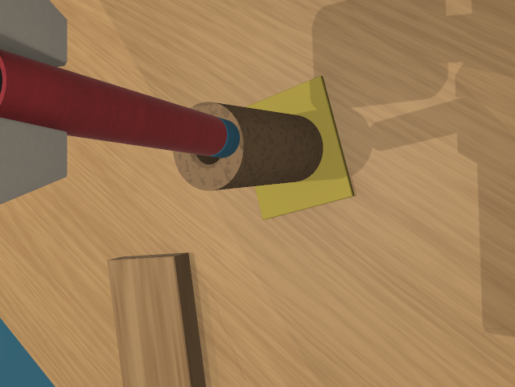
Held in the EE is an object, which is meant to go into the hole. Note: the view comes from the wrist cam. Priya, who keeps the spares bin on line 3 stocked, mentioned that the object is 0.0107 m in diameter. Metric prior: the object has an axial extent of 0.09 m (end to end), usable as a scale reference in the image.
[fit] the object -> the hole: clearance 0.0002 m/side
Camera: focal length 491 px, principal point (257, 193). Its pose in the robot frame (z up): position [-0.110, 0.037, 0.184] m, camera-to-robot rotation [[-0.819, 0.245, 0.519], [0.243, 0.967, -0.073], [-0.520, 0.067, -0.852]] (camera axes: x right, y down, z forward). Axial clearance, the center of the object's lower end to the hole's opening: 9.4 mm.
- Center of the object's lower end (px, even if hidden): (224, 139)
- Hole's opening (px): (206, 146)
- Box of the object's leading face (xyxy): [210, 123, 238, 154]
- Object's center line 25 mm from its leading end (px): (175, 128)
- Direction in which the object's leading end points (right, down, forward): [0.39, 0.00, 0.92]
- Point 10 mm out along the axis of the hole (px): (185, 146)
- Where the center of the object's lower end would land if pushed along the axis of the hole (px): (242, 139)
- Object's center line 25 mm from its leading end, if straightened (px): (163, 136)
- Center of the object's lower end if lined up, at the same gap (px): (187, 146)
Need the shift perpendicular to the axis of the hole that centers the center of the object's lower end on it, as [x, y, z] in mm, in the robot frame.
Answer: [13.3, -2.0, 0.0]
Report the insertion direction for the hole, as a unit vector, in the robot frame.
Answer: [0.00, 0.00, -1.00]
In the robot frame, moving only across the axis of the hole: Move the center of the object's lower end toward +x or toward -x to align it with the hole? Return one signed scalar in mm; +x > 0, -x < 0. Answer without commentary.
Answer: 13.3
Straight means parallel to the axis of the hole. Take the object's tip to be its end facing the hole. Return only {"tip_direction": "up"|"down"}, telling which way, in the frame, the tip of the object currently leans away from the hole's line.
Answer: {"tip_direction": "down"}
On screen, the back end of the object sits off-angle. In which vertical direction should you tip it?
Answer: Down
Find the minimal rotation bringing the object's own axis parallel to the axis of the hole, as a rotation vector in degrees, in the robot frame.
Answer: [-2, 9, 0]
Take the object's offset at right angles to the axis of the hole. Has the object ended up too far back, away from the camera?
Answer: No
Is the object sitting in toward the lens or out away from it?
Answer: in
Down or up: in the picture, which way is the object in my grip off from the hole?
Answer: up
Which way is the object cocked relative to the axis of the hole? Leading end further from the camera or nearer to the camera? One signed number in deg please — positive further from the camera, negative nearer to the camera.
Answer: 8.3
